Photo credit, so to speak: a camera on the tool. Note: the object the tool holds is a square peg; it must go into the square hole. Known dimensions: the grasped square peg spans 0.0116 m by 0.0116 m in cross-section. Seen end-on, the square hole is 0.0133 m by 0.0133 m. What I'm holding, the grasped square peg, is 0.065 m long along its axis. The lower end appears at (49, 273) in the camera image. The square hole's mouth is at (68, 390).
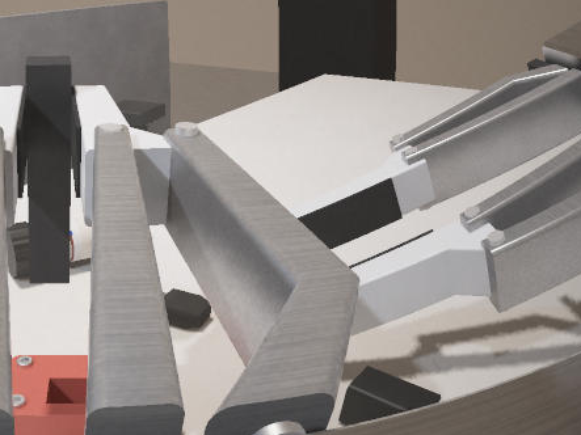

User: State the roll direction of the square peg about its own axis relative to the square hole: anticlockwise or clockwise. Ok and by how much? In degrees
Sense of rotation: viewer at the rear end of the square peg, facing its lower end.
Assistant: Anticlockwise, 5°
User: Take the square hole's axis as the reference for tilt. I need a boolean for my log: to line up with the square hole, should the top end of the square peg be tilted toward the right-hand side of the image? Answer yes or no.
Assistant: no
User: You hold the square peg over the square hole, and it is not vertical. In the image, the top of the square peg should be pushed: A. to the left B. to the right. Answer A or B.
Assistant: A
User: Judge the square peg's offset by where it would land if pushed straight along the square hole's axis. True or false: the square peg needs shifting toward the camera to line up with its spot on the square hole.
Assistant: True
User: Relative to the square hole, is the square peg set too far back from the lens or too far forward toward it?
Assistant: Too far back from the lens, 5.5 mm.
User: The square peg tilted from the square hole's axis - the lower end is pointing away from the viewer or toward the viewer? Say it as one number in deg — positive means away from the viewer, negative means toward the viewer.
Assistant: 3
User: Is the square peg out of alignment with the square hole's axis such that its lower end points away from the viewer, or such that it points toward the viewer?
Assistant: Away
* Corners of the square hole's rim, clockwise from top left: (49, 378), (89, 377), (88, 403), (45, 403)
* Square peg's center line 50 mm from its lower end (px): (48, 115)
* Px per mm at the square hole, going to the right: 3.1
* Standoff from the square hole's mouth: 4.25 cm
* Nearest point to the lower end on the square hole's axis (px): (62, 282)
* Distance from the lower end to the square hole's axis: 0.66 cm
